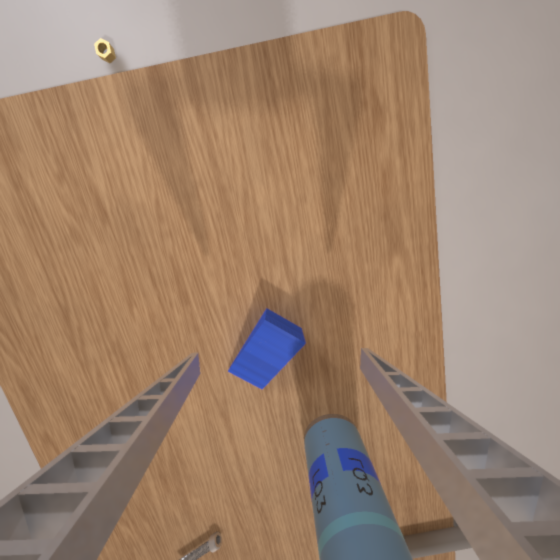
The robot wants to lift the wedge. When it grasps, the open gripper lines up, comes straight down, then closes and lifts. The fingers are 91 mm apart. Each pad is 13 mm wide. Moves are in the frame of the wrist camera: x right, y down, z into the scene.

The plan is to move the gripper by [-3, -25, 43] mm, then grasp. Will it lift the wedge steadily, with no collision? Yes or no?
No

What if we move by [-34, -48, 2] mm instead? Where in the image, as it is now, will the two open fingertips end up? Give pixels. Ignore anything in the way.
[142, 278] and [301, 274]
